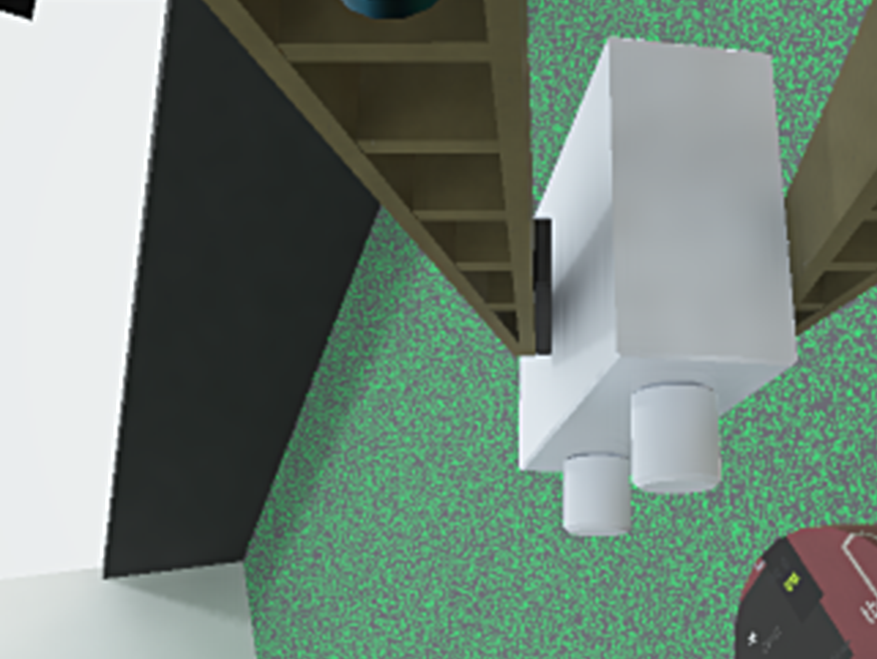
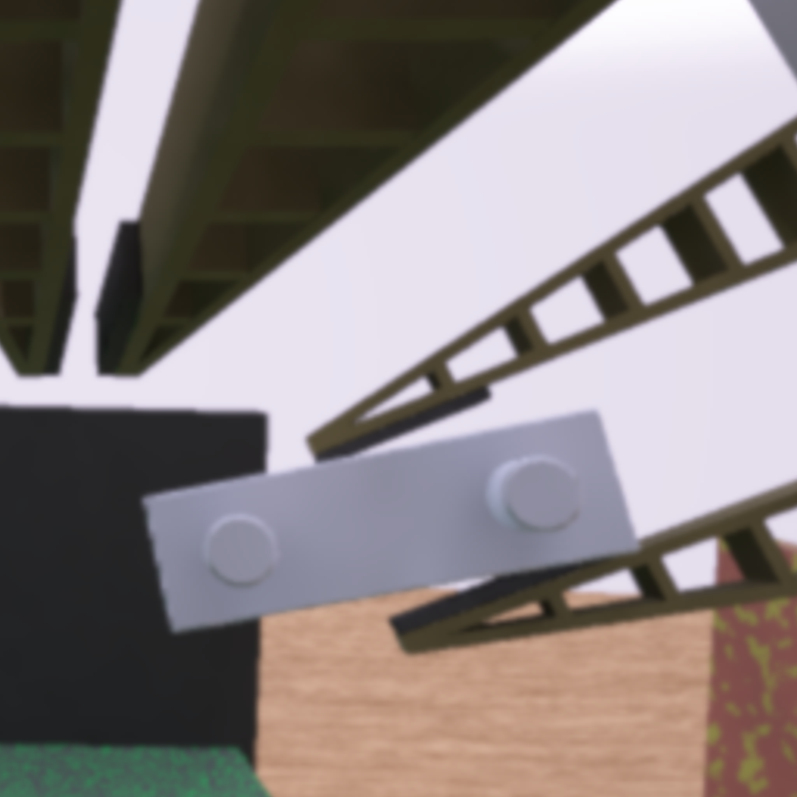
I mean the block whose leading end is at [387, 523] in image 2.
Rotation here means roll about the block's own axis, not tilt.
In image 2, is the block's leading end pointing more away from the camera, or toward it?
Toward

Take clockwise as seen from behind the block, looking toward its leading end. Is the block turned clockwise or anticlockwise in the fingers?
Anticlockwise

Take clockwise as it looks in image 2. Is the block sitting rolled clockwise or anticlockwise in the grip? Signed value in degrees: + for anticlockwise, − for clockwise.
-10.7

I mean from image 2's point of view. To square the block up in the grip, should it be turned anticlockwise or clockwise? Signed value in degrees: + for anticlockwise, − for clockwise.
10.7

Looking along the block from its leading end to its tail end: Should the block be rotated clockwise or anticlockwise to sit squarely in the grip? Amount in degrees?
Anticlockwise, 10.7 deg
